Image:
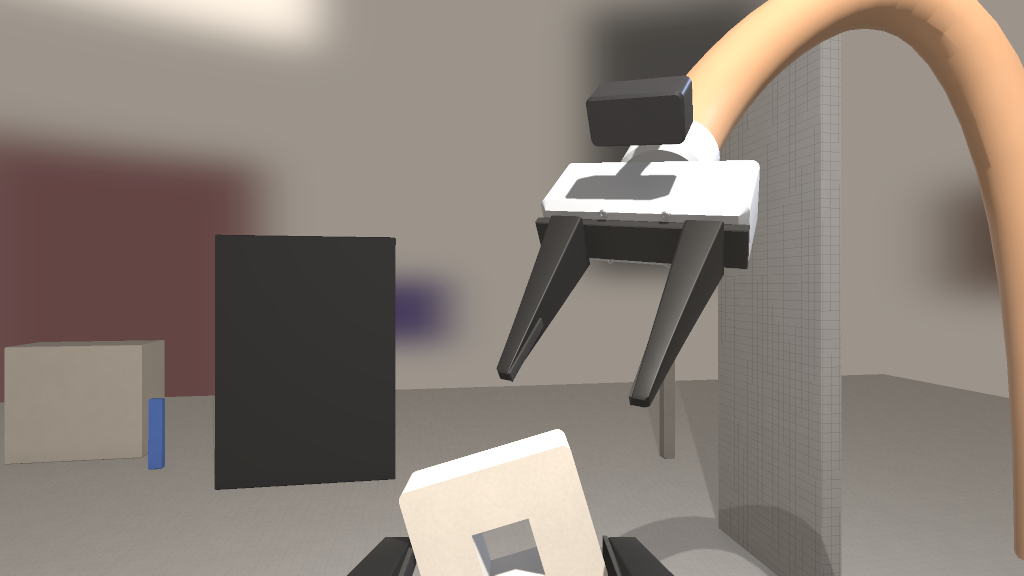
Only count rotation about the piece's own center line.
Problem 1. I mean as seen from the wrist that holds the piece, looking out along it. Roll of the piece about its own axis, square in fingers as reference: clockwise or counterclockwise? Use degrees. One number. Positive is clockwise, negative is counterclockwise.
-16.7

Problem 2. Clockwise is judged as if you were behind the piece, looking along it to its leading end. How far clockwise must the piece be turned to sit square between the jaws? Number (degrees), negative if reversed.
16.7
